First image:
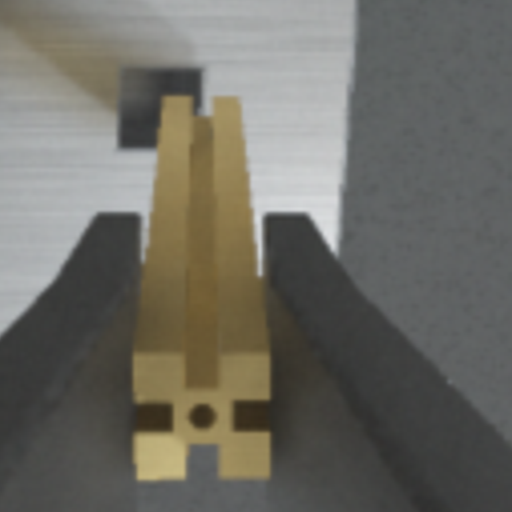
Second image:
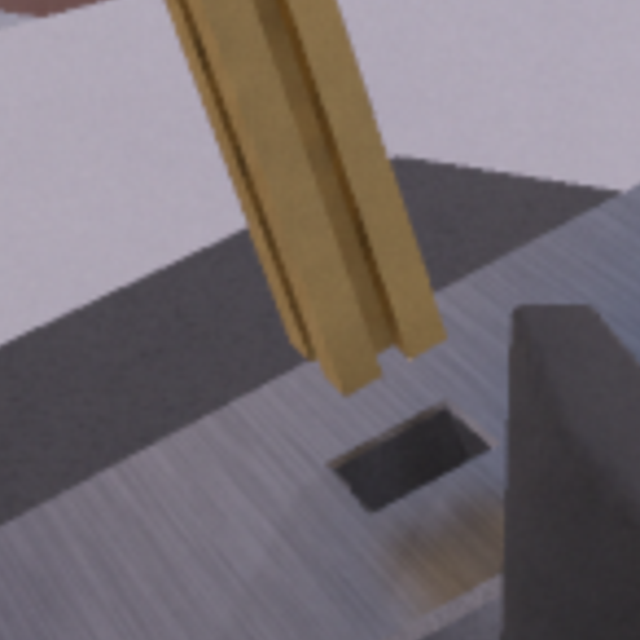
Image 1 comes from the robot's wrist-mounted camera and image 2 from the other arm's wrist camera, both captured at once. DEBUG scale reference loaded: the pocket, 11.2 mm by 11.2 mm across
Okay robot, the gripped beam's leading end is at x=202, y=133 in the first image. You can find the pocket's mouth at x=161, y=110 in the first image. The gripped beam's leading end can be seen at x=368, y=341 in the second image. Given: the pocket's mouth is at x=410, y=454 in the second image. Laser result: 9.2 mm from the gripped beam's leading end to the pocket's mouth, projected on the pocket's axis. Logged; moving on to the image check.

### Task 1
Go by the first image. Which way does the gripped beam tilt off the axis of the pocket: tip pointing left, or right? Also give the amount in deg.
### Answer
right, 13°

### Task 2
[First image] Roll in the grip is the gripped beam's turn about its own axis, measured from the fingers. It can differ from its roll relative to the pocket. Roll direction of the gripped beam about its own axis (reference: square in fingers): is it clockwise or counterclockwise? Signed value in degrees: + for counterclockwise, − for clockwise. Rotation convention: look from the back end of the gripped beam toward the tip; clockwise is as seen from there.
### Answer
1
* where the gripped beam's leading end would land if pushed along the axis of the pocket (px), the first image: x=187, y=119
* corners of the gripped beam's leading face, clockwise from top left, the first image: x=163, y=96, x=239, y=95, x=240, y=169, x=165, y=169
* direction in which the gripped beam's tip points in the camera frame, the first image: [0.00, -0.31, 0.95]
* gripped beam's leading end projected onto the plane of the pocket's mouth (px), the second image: x=408, y=432
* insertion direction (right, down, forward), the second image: [0.39, 0.82, 0.42]

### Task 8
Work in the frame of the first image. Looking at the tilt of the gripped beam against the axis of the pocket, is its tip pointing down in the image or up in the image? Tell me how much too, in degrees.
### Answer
0°
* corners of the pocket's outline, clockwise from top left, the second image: x=330, y=463, x=444, y=402, x=493, y=444, x=374, y=509
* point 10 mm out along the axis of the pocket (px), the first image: x=176, y=124
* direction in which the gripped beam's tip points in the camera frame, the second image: [0.30, 0.74, 0.60]
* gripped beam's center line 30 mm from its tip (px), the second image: x=264, y=43

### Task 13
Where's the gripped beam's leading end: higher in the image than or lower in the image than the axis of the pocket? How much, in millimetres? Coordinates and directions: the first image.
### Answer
lower, 1.5 mm

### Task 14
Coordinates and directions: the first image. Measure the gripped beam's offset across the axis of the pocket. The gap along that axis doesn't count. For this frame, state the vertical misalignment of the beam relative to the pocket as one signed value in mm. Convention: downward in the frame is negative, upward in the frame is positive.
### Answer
-1.5 mm
